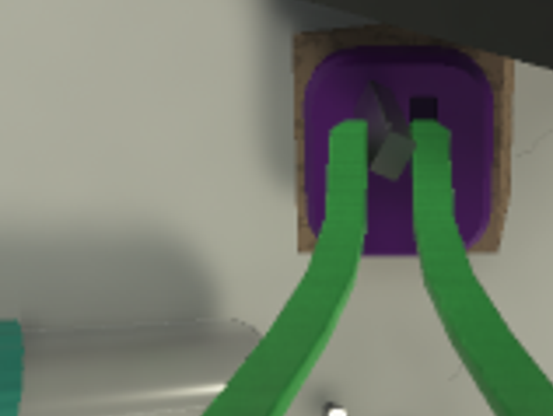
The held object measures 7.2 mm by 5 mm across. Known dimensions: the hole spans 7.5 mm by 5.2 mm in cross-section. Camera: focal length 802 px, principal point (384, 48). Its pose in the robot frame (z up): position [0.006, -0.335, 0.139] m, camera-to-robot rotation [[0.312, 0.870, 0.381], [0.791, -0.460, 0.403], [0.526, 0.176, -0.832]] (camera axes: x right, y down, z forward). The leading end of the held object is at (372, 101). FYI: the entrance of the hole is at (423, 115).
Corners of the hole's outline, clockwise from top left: (409, 96), (437, 96), (437, 134), (409, 134)
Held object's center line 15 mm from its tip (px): (384, 133)
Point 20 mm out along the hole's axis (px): (428, 151)
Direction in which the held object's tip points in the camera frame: [-0.15, -0.29, 0.94]
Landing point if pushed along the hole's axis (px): (372, 100)
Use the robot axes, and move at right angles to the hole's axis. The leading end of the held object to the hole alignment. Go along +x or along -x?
+x
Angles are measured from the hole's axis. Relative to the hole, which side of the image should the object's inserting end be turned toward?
Right
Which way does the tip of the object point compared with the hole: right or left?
Left
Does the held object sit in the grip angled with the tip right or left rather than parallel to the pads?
Left
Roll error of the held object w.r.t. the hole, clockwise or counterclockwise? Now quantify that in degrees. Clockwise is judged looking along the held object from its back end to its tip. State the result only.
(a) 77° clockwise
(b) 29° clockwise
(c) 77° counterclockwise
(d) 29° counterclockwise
b
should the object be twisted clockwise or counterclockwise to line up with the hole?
counterclockwise
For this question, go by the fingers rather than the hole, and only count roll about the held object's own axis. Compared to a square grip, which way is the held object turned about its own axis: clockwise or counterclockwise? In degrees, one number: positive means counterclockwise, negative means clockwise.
-29
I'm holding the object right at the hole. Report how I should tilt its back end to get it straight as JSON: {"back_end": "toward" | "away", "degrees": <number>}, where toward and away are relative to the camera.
{"back_end": "toward", "degrees": 6}
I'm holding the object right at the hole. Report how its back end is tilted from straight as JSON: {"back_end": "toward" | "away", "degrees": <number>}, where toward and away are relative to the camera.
{"back_end": "away", "degrees": 6}
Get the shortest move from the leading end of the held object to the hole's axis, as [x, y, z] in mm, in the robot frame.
[5.7, 6.4, 5.0]
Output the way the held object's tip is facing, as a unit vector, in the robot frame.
[0.06, 0.40, -0.92]
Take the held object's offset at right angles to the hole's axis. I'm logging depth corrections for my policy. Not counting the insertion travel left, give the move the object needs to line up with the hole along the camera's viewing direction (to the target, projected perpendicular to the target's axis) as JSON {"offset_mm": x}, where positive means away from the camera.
{"offset_mm": 3.3}
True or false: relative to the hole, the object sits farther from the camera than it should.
False
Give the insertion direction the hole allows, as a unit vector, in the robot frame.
[0.19, 0.49, -0.85]
